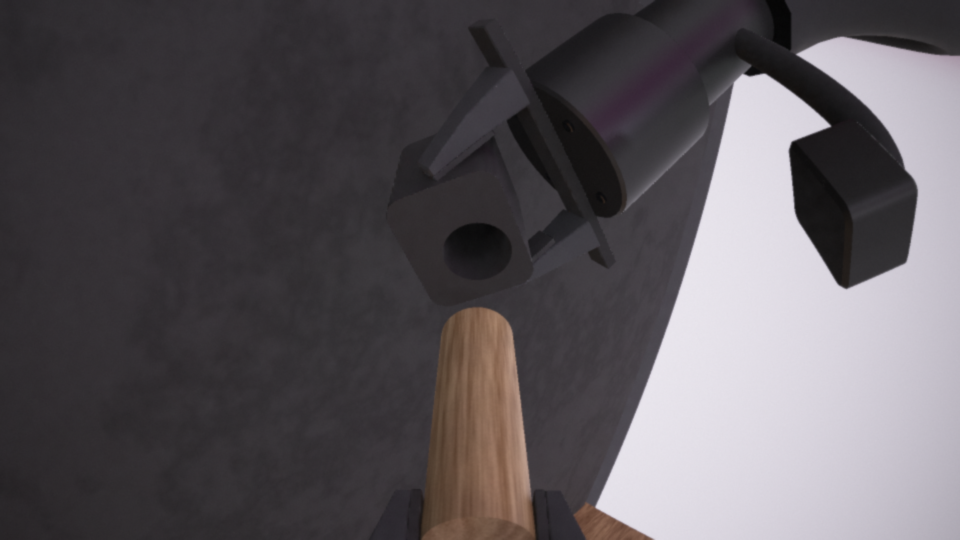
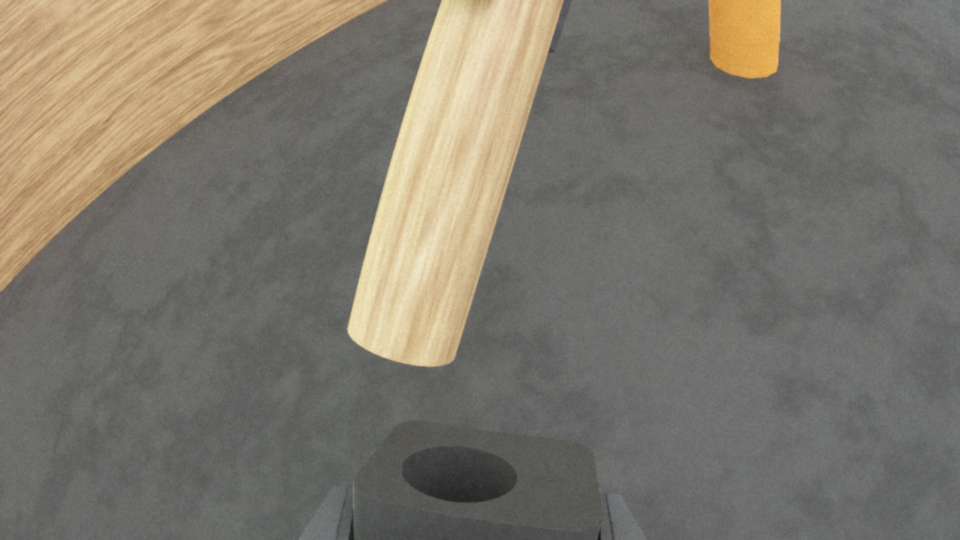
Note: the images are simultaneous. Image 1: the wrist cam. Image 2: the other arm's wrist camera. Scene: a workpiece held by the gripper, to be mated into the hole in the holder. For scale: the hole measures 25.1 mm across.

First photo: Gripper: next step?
Swing the workpiece's tail end 12° farther from the camera, pivoting on its tip. Shift the workpiece 1.8 mm right and 18.0 mm closer to the camera. Then push it straight in.
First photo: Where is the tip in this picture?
(477, 338)
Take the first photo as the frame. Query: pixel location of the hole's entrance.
(477, 252)
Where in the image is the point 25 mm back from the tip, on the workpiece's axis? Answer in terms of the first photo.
(477, 383)
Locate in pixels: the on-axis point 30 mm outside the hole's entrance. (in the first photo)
(480, 306)
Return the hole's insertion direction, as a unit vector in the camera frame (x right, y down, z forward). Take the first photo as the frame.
[-0.04, -0.59, 0.80]
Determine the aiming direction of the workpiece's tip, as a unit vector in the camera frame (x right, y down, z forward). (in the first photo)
[-0.01, -0.42, 0.91]
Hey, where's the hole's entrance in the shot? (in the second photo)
(459, 471)
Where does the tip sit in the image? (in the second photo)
(401, 340)
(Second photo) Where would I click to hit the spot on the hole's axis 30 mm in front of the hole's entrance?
(472, 339)
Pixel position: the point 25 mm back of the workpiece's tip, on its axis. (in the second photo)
(432, 232)
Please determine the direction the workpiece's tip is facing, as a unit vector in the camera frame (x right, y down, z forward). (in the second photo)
[-0.29, 0.94, 0.17]
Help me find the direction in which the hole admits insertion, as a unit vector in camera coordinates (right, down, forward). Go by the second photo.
[-0.10, 0.99, 0.10]
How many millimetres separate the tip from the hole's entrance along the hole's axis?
25.6 mm
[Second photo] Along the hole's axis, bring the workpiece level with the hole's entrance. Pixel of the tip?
(395, 445)
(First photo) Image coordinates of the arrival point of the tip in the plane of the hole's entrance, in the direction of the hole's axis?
(474, 291)
